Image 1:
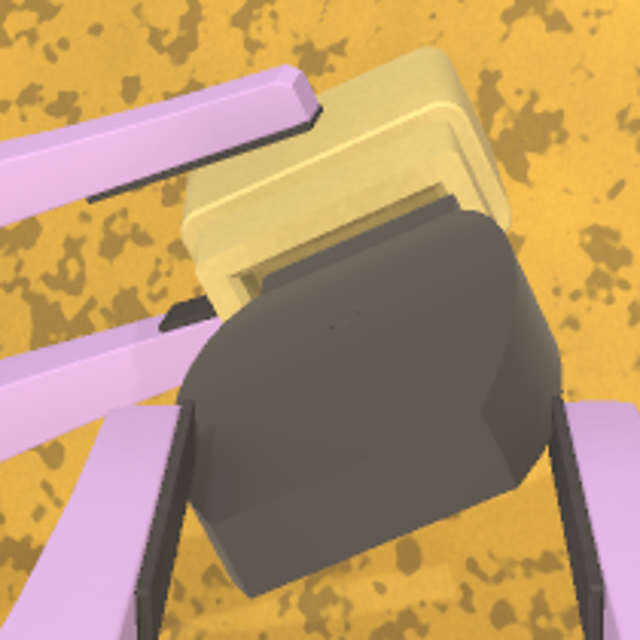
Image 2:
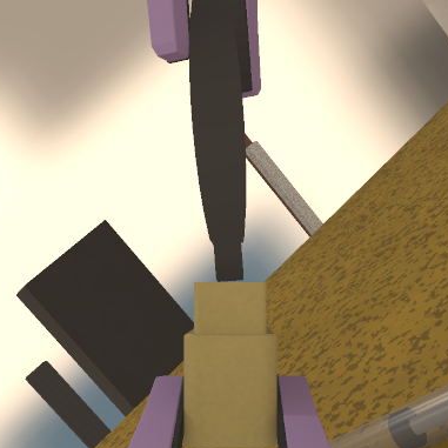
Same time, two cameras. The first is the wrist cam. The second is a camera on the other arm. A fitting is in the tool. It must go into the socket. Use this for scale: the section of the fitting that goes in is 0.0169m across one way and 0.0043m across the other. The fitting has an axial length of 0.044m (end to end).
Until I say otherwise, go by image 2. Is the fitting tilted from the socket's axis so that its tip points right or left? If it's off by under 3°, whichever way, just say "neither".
right

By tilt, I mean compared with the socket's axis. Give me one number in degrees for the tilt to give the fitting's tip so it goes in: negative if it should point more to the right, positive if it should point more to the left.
+4°

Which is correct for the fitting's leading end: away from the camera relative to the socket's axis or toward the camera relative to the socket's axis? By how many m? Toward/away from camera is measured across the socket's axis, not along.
away, 0.0017 m

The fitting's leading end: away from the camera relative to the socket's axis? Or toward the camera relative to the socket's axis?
away

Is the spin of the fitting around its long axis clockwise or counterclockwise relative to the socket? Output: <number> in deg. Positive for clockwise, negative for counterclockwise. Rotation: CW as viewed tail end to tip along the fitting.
0

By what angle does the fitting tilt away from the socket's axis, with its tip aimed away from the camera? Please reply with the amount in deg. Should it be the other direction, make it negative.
+1

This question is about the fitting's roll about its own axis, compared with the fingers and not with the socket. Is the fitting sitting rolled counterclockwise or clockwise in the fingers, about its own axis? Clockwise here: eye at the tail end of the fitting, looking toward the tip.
counterclockwise
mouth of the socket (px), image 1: [350, 262]
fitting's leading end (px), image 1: [369, 255]
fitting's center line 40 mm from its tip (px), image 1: [364, 479]
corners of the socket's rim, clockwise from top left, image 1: [239, 281], [437, 192], [462, 244], [266, 331]
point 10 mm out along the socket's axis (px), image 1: [355, 314]
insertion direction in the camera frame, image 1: [-0.06, -0.34, 0.94]
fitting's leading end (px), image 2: [230, 281]
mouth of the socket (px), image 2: [230, 283]
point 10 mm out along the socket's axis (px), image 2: [230, 222]
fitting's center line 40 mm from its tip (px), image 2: [212, 40]
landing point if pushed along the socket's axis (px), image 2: [230, 283]
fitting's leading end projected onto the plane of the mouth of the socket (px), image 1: [369, 253]

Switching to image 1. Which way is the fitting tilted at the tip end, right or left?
Right

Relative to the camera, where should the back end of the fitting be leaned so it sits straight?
Away from the camera

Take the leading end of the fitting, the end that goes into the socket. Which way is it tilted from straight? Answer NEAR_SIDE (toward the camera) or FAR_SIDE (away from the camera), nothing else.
FAR_SIDE
